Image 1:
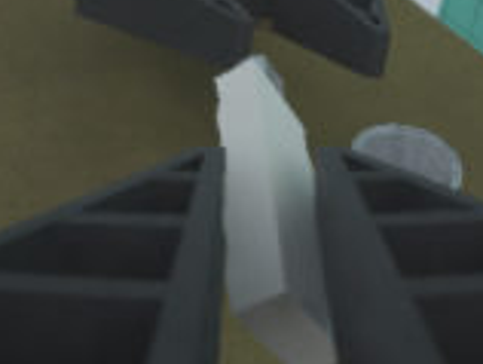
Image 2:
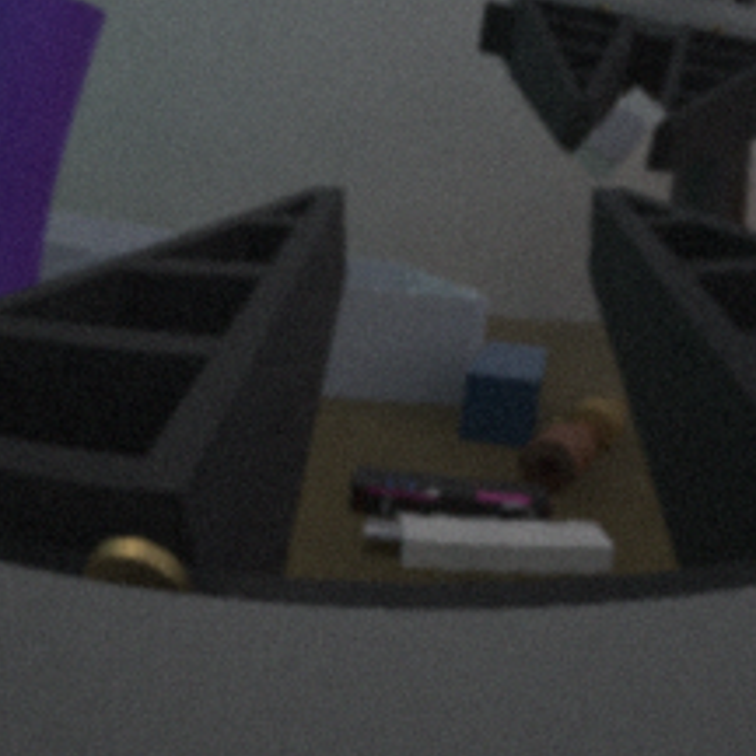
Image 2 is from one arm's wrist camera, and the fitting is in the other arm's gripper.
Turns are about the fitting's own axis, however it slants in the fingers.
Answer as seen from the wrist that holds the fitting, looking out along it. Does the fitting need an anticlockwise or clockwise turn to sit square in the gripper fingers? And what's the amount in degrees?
31° clockwise
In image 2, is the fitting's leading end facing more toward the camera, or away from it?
Toward
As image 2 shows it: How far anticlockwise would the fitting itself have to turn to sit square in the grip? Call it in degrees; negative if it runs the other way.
+31
